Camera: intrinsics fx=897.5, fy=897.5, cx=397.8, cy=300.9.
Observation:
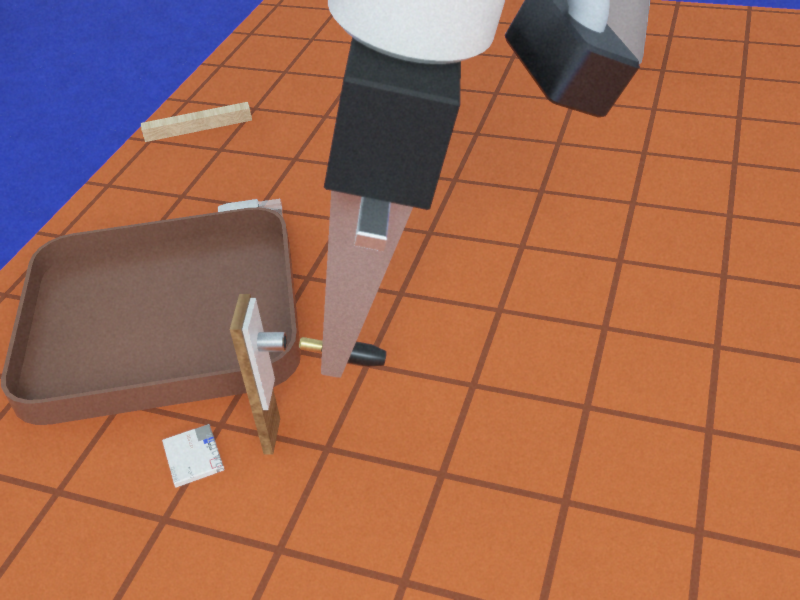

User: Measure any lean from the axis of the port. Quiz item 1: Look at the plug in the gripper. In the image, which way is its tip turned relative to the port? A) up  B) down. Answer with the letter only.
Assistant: A
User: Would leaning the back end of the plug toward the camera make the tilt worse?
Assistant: No
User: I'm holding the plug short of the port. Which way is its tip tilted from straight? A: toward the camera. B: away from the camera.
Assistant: A
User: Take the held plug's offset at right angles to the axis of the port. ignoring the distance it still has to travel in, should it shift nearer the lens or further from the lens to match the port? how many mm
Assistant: further from the lens, 6 mm
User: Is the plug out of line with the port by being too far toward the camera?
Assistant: Yes
